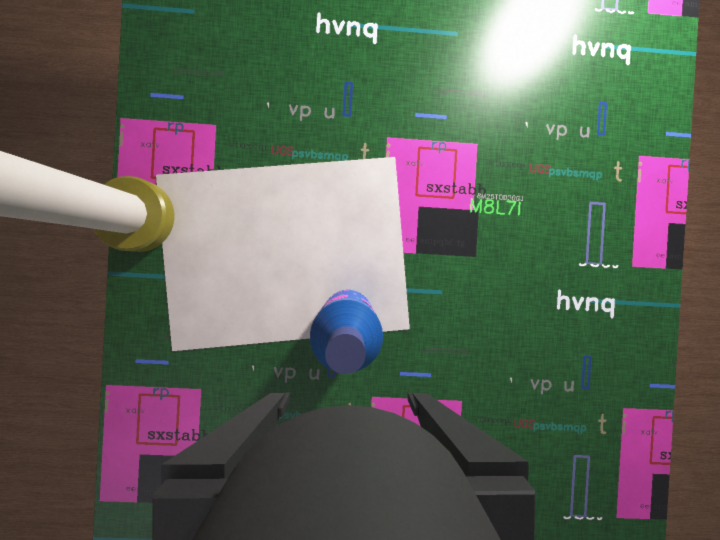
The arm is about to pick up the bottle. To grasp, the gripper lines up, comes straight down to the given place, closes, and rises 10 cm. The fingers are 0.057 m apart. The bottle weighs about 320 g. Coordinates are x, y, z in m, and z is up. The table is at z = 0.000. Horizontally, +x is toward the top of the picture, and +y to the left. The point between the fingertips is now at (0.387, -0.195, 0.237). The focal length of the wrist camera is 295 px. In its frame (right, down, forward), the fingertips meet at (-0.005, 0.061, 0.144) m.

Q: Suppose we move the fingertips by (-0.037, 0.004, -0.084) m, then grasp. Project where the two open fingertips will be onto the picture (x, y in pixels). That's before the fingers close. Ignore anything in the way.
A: (306, 397) and (381, 397)

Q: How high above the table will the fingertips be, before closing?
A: 0.154 m

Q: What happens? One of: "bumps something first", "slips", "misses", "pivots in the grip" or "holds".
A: misses
